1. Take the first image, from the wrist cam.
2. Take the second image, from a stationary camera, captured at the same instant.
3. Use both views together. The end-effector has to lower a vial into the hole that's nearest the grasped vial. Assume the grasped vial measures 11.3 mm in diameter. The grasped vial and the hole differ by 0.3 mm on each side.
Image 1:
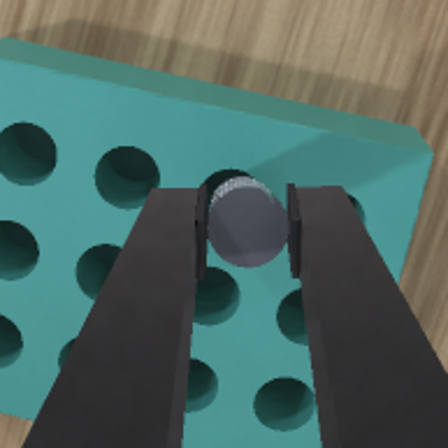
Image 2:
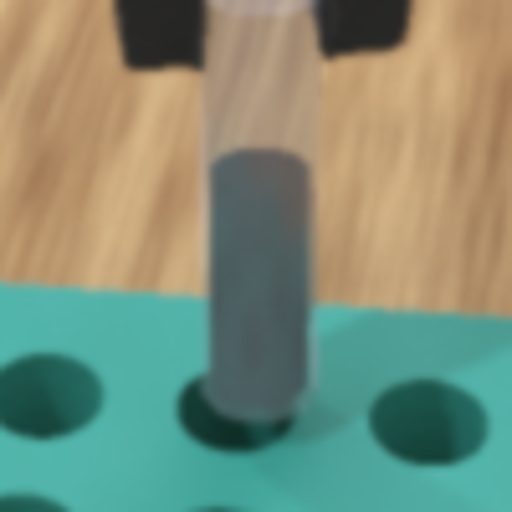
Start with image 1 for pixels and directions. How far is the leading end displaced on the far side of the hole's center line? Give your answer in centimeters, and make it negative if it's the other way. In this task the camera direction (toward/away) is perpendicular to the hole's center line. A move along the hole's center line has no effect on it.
0.1

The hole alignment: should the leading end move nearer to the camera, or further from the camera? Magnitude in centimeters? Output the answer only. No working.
nearer, 0.1 cm

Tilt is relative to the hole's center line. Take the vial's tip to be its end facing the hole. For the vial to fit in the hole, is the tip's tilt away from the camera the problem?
Yes

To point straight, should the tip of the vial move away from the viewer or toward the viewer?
toward

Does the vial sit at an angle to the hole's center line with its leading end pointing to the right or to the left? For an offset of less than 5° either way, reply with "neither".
neither

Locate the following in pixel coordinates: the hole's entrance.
[230, 200]

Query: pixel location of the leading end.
[242, 207]

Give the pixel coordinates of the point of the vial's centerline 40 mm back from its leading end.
[247, 225]

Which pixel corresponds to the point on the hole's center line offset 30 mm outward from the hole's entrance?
[229, 255]

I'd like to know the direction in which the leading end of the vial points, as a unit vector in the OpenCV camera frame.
[0.00, 0.11, 0.99]

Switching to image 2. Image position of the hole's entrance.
[236, 408]

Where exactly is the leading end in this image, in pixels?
[258, 394]

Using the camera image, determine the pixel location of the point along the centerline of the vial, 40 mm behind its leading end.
[260, 21]

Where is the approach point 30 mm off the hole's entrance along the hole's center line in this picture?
[242, 174]

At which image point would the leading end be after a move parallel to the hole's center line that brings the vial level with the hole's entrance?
[258, 411]

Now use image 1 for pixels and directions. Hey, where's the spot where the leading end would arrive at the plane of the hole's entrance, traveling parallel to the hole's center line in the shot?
[242, 204]

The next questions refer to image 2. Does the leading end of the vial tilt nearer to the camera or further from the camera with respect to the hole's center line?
nearer

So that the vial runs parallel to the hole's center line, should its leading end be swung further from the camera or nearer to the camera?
further

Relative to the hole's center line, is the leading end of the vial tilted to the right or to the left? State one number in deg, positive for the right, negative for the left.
1
